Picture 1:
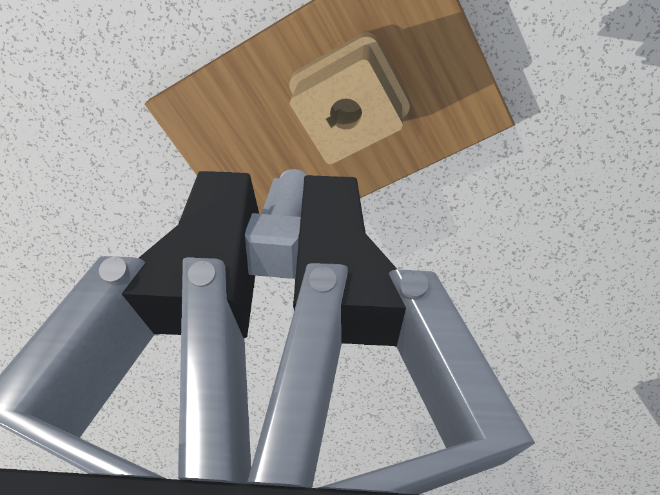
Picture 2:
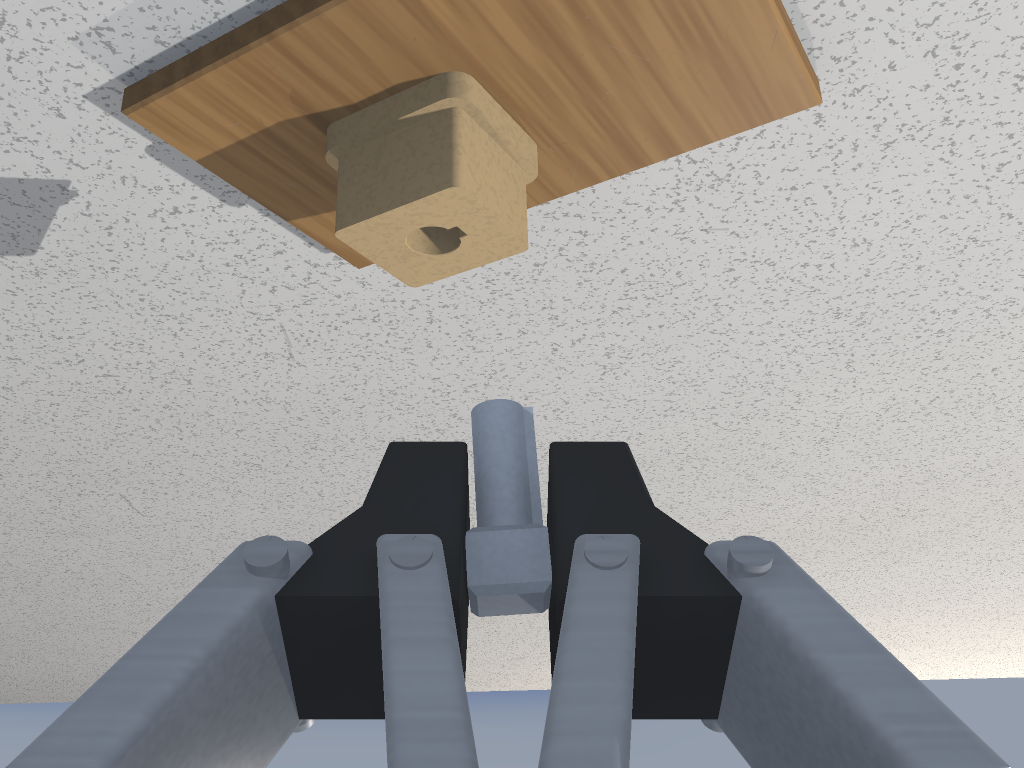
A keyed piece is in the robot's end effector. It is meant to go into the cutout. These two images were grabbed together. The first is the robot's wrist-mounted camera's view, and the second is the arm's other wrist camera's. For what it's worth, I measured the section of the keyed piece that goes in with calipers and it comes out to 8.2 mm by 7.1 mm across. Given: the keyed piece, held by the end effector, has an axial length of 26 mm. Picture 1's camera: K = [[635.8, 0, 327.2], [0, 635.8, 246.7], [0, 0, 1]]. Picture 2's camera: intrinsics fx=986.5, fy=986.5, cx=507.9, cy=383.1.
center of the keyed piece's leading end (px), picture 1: (295, 183)
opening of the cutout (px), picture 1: (346, 114)
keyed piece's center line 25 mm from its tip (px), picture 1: (272, 256)
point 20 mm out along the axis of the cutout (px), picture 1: (340, 145)
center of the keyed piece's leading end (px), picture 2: (497, 412)
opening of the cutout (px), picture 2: (433, 241)
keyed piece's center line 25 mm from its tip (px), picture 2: (510, 594)
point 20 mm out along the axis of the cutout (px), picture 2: (432, 363)
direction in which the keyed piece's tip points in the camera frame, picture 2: [-0.07, -0.86, 0.50]
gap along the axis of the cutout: 29.7 mm
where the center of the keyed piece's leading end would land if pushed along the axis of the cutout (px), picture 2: (493, 221)
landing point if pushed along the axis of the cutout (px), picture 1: (310, 131)

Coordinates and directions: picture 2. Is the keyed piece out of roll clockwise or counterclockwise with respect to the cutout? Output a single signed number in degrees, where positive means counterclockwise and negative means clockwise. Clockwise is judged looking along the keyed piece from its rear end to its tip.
-31

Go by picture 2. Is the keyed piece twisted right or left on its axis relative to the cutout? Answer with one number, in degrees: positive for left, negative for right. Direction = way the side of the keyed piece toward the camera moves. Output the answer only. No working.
-31

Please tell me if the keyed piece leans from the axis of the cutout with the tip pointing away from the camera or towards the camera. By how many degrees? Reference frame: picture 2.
away, 7 degrees

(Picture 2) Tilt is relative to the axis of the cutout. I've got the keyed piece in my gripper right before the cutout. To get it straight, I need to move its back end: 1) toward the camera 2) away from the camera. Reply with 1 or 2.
2

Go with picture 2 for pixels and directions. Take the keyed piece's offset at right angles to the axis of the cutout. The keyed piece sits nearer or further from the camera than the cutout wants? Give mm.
Nearer, 5.4 mm.

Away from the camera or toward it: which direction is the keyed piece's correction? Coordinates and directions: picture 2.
Away from the camera.

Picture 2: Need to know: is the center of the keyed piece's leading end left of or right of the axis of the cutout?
right

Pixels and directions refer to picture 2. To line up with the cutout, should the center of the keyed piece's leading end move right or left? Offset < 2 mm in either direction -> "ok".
left

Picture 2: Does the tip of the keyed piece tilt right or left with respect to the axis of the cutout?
left

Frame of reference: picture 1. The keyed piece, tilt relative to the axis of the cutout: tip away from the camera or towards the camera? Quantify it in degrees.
towards, 7 degrees
